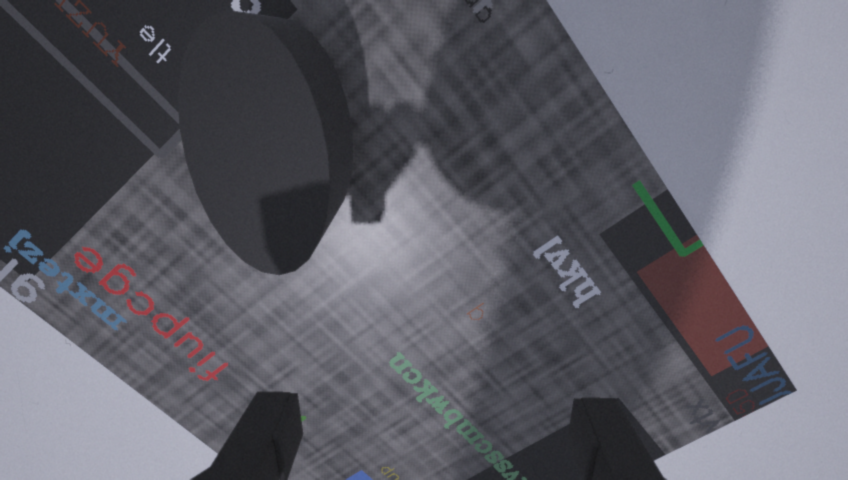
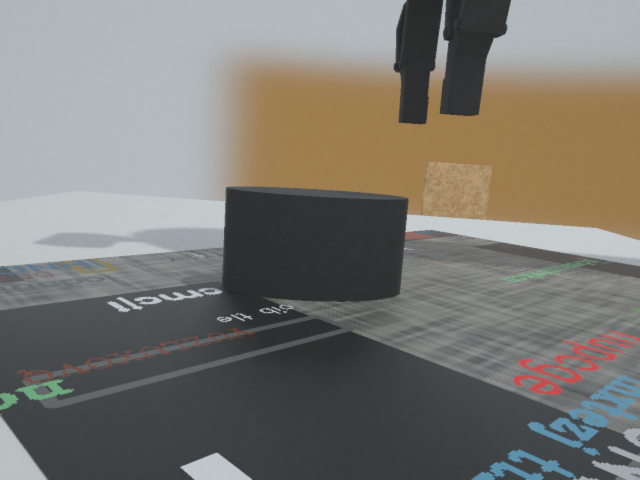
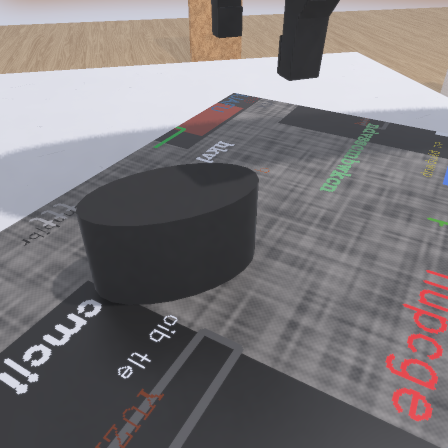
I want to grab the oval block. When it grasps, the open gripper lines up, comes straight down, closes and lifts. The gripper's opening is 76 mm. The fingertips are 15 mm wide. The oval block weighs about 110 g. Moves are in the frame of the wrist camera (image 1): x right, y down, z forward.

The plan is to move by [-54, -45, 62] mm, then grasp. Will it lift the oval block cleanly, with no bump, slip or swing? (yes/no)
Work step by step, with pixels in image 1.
Open fingertips: [211, 249] and [392, 251]
Their height above the table: 11 mm
Way in: clear.
The fingers overlap it by 33 mm from their tips.
They only catch its edge, so the first finger pushes it aside.
Answer: no
